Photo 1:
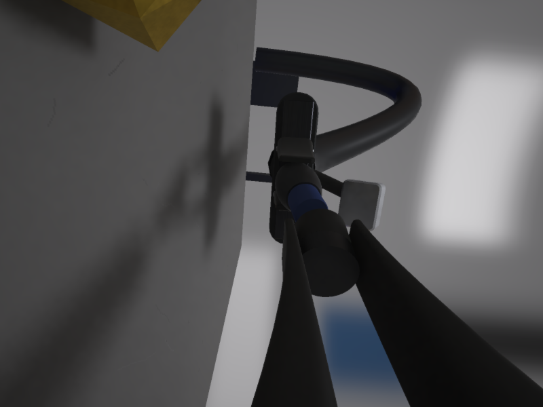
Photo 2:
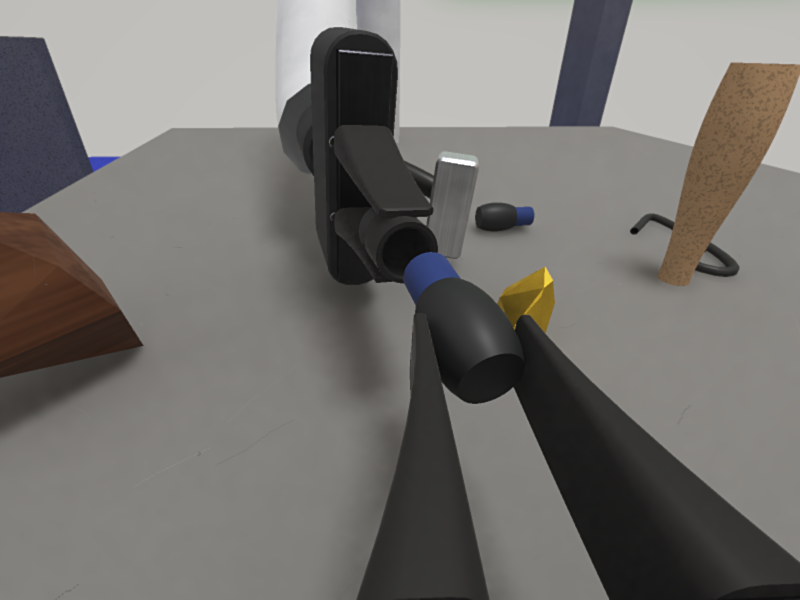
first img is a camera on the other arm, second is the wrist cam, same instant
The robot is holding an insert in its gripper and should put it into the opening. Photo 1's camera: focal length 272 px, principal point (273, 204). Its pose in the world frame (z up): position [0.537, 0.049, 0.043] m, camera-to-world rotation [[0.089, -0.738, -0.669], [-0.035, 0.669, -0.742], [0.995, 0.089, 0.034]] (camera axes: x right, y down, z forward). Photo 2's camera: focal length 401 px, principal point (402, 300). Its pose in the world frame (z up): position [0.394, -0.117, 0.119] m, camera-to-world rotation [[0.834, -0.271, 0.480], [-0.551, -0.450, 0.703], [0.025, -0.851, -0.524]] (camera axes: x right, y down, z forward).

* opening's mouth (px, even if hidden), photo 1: (319, 231)
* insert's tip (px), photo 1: (311, 213)
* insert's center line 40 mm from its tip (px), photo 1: (293, 178)
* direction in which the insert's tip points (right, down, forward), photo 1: [0.12, 0.45, -0.88]
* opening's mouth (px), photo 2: (407, 253)
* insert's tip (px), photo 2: (425, 272)
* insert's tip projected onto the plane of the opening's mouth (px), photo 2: (417, 262)
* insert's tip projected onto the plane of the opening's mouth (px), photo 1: (312, 223)
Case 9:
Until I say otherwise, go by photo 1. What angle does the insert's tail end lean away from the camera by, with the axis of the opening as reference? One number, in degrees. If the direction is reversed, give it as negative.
-3
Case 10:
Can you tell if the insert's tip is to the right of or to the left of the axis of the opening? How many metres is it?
left, 0.0024 m
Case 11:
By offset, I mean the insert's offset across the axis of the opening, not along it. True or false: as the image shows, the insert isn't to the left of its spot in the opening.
False
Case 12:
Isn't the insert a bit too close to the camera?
Yes
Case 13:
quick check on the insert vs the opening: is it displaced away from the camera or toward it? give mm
toward the camera, 4.1 mm
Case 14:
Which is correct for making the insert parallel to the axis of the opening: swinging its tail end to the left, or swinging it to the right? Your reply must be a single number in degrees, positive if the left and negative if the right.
-10
